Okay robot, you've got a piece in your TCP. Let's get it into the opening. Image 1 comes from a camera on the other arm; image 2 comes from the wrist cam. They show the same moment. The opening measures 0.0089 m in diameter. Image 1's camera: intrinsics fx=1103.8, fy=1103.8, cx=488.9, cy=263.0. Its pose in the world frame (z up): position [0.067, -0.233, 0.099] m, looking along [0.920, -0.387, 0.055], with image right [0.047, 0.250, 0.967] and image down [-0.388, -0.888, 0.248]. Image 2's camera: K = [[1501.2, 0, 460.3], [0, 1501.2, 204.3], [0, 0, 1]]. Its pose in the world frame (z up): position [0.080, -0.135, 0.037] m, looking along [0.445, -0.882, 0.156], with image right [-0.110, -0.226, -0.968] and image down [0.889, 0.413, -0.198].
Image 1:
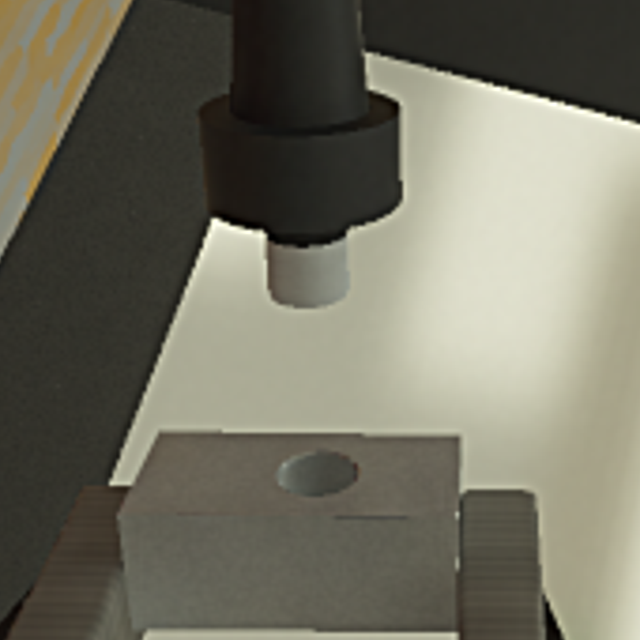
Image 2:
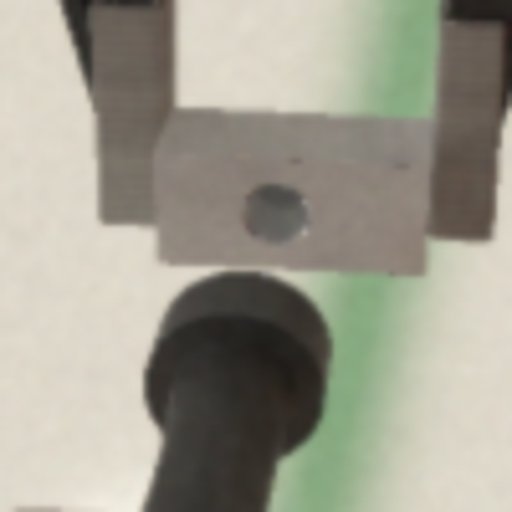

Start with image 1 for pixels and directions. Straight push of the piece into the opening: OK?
Yes. It's lined up and straight, so slide it straight in.
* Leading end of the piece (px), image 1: [309, 292]
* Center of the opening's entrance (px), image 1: [318, 472]
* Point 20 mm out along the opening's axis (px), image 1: [311, 317]
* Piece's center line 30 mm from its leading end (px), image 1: [296, 12]
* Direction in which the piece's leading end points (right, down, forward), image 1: [-0.02, 0.92, 0.39]
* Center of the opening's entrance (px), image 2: [276, 214]
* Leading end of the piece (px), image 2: [256, 299]
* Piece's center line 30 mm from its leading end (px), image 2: [222, 444]
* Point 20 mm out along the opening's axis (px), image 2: [259, 287]
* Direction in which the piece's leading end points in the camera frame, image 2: [0.00, -0.45, 0.89]
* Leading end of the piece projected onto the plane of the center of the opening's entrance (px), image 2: [276, 214]
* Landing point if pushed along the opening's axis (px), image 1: [317, 472]
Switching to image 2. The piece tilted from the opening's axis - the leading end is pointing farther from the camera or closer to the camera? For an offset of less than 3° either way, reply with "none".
none
